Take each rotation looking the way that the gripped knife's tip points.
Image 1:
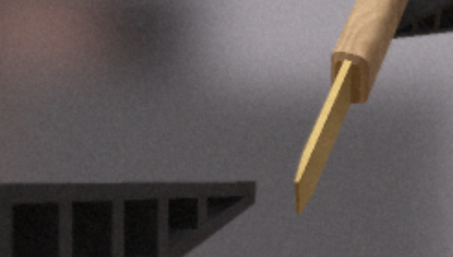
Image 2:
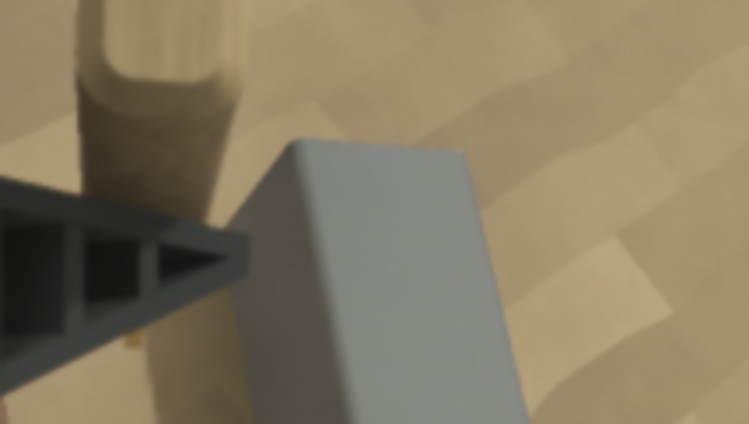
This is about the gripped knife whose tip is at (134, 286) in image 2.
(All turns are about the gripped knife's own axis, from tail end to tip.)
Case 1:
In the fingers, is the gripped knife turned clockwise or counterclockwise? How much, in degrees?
clockwise, 2.4°
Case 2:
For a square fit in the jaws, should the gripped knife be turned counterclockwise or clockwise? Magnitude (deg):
counterclockwise, 2.4°
